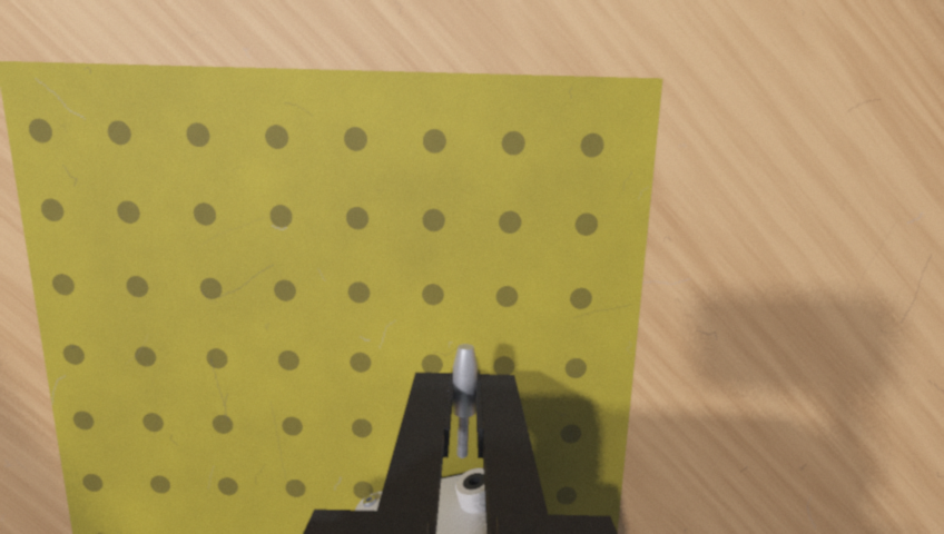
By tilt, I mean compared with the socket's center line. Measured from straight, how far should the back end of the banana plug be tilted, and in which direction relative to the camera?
4°, away from the camera
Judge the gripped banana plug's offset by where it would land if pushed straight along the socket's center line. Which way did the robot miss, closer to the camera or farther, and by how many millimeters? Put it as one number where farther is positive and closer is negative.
-1 mm
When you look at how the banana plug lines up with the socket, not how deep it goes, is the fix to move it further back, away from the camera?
Yes
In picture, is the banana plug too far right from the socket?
No
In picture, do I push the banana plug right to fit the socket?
Yes
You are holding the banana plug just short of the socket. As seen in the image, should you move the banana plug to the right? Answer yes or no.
Yes
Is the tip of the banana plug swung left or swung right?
It's swung left.
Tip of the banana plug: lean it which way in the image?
Right
